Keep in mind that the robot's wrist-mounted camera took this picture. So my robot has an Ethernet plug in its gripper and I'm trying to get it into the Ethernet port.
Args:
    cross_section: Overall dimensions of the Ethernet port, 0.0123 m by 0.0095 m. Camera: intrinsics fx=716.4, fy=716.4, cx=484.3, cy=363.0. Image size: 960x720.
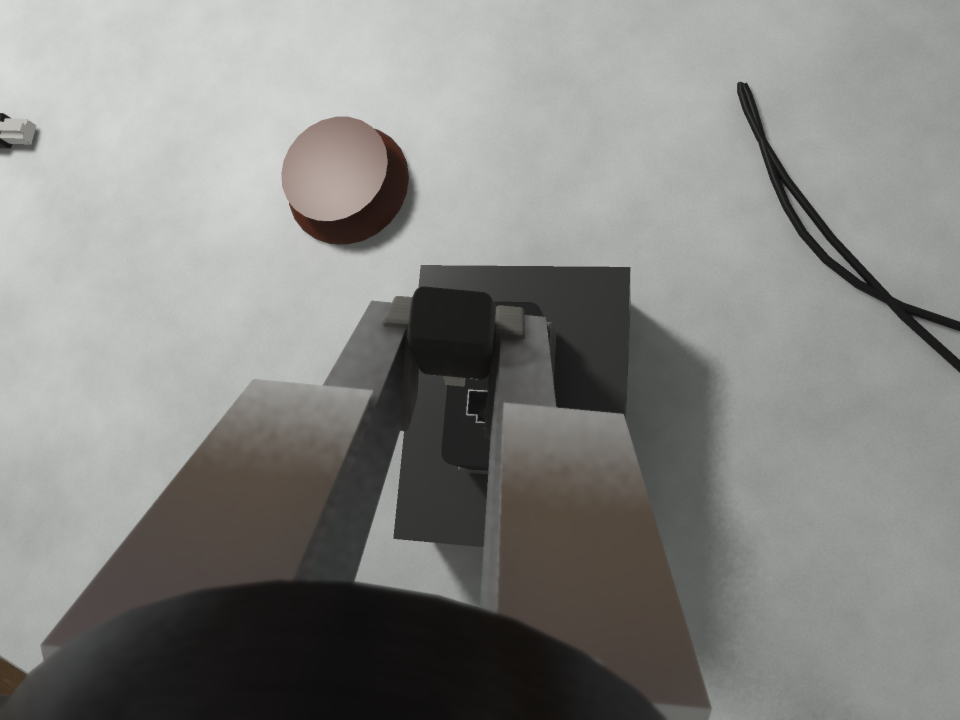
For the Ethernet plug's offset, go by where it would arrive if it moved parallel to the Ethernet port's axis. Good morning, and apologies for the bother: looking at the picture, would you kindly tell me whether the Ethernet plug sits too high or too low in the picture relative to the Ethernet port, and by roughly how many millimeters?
Too high, by 4 mm

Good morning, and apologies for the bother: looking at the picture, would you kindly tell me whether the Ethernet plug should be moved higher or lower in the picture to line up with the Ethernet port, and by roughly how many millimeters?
Lower, by 4 mm

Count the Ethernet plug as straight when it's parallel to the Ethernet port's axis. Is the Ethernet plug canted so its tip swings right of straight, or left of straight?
Left

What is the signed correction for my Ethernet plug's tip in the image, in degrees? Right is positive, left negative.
12°
